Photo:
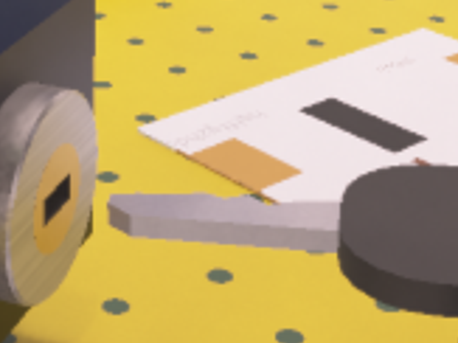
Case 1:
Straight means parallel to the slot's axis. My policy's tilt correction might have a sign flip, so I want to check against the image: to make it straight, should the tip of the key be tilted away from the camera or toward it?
The tip should be tilted away from the camera.
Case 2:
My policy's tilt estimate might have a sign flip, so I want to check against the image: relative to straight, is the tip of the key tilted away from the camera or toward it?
The tip is tilted toward the camera.
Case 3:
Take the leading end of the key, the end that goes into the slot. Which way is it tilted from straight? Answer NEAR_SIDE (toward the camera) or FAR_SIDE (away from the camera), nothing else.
NEAR_SIDE
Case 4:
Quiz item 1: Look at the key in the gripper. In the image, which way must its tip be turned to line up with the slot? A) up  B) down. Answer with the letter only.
A
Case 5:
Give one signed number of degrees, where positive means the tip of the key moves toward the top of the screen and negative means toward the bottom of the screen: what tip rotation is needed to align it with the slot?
7
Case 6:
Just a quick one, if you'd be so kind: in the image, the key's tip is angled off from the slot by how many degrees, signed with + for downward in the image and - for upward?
+7°
